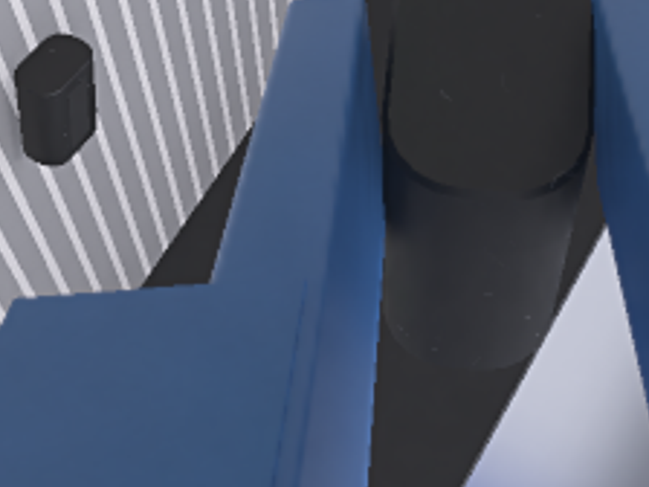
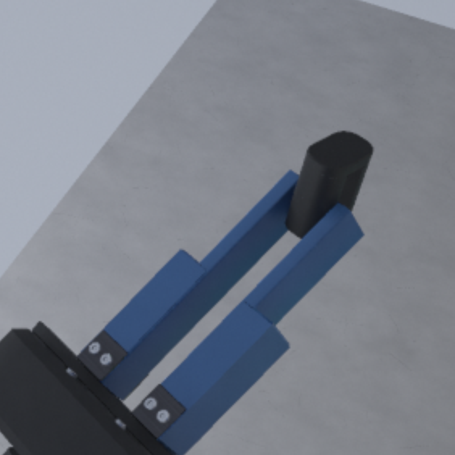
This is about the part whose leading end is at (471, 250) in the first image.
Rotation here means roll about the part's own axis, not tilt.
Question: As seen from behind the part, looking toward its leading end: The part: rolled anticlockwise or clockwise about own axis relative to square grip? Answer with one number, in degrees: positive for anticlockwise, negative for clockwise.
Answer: -7

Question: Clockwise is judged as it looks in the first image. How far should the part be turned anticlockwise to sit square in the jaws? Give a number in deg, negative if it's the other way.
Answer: 7

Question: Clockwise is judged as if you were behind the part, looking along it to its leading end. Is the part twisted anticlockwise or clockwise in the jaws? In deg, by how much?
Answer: 7 deg clockwise

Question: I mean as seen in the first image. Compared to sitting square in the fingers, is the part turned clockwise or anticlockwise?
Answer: clockwise
